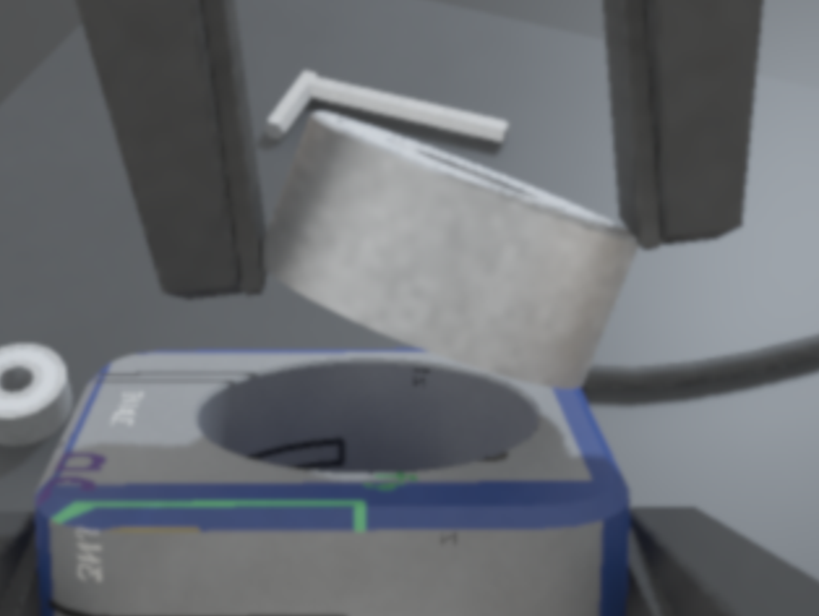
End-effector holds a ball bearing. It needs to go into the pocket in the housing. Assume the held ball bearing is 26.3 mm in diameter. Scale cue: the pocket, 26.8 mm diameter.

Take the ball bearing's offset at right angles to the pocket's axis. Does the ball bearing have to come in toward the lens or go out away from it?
out
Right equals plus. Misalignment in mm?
4.1 mm
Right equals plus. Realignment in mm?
-4.1 mm
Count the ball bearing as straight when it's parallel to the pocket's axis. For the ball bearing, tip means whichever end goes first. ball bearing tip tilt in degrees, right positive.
-21
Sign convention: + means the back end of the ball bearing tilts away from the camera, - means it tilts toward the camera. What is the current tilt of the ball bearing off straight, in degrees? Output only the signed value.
+6
